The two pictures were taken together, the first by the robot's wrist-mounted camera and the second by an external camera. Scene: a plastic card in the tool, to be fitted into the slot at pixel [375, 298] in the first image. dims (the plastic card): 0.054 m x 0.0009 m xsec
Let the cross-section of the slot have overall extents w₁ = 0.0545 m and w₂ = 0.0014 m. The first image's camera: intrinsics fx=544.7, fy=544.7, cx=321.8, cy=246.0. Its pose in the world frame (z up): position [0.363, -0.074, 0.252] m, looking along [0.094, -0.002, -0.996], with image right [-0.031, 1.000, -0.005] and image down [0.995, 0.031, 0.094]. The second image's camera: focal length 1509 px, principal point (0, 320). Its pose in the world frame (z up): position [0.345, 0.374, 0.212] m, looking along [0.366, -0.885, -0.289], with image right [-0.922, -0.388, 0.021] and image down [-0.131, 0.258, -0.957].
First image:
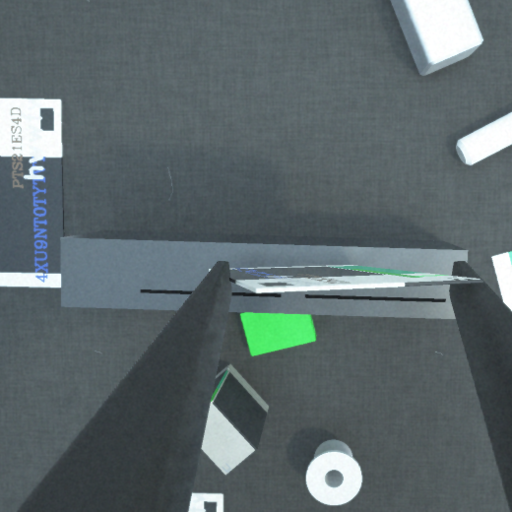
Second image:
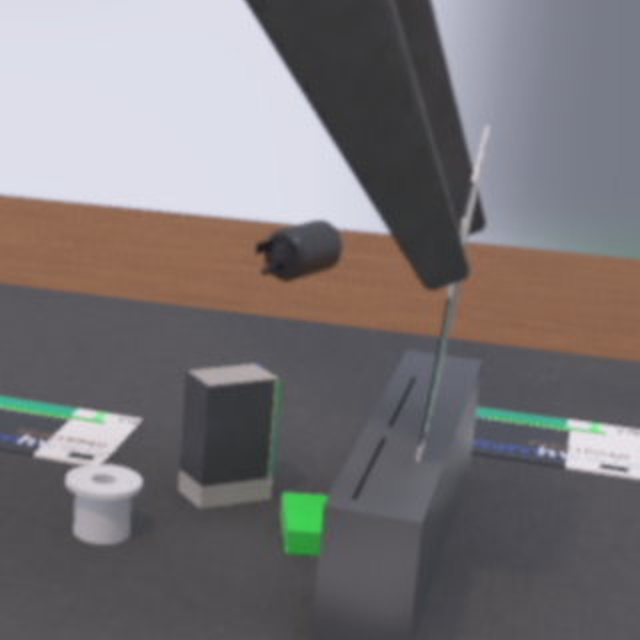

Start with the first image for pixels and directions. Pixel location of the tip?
(282, 268)
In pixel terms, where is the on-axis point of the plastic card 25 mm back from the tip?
(301, 271)
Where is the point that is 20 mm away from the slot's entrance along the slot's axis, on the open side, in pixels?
(380, 309)
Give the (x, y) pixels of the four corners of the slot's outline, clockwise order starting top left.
(307, 294), (443, 298), (443, 302), (307, 298)
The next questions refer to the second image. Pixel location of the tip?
(430, 408)
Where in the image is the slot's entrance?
(370, 466)
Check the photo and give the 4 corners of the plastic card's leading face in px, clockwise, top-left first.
(440, 361), (443, 362), (419, 459), (416, 458)
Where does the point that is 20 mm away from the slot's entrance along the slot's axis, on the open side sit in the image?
(376, 403)
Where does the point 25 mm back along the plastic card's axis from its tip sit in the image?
(442, 344)
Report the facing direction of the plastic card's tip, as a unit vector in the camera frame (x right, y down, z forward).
[0.02, 0.81, 0.58]
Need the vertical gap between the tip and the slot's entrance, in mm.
8.6 mm
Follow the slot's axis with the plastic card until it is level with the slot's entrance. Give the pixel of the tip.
(427, 434)
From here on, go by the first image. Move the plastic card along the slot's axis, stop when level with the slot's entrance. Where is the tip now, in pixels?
(284, 265)
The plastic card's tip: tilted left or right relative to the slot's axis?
Left
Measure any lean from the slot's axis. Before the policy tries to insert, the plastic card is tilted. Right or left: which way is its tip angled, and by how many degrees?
Left, 18 degrees
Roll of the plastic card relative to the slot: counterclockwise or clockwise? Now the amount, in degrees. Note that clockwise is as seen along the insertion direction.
Counterclockwise, 2°
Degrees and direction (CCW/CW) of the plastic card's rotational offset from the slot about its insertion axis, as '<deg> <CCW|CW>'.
2 CCW
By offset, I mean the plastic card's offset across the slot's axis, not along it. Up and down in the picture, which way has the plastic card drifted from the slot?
Up
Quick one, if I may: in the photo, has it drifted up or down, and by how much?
Up, 13.0 mm
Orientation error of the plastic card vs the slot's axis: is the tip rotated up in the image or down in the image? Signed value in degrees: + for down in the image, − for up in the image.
5
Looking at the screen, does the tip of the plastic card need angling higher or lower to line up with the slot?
Higher
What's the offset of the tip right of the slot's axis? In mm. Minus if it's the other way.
-35.0
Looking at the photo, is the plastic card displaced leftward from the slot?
Yes
